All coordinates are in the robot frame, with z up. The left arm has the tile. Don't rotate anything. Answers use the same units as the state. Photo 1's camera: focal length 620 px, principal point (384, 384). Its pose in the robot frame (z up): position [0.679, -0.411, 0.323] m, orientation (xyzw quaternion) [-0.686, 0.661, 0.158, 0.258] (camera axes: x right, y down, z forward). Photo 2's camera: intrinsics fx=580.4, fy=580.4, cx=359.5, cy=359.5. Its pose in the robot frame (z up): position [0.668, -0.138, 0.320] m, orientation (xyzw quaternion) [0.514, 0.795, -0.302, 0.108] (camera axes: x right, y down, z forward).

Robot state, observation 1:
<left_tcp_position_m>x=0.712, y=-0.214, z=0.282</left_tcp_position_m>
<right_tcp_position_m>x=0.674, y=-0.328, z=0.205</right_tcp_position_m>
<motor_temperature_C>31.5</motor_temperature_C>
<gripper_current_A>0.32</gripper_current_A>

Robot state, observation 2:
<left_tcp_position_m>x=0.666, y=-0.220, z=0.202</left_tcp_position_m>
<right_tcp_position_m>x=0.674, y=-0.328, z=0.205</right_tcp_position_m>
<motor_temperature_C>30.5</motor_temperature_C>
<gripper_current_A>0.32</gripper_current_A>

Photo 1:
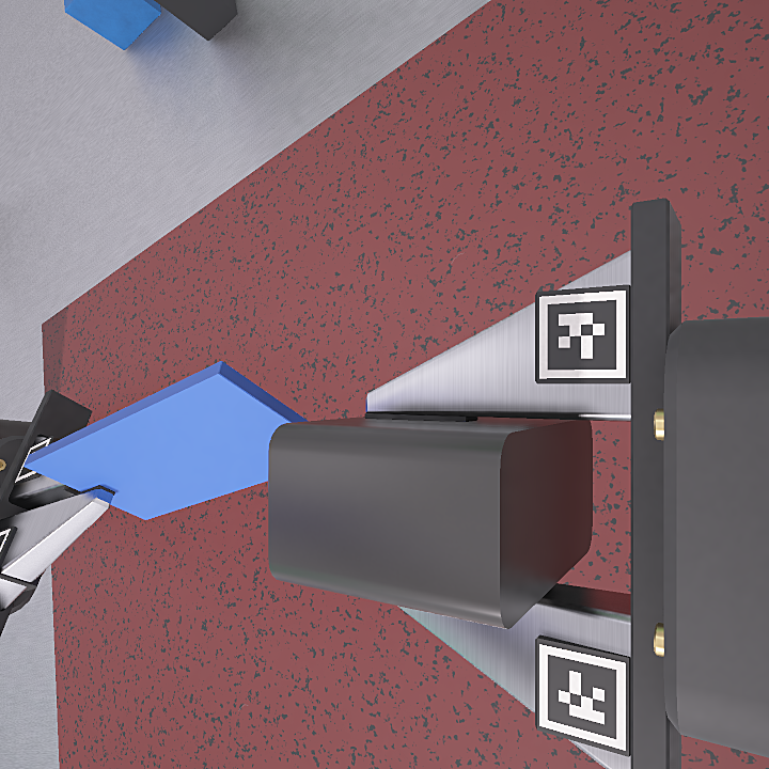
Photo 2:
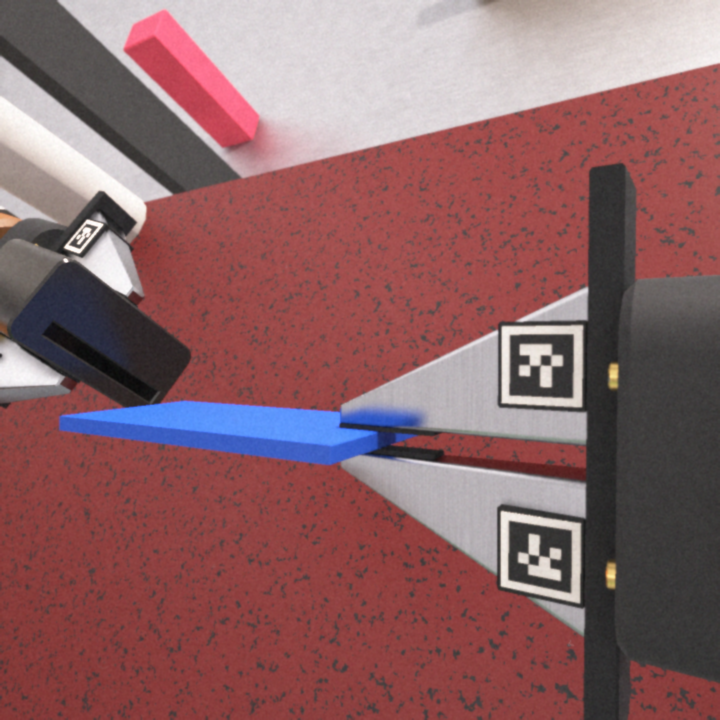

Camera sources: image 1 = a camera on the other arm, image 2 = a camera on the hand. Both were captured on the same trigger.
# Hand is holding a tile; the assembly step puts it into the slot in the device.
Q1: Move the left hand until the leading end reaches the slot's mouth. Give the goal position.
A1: x=0.657, y=-0.245, z=0.201

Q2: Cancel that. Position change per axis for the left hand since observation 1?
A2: x=-0.046, y=-0.006, z=-0.080

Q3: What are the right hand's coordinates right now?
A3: x=0.674, y=-0.328, z=0.205
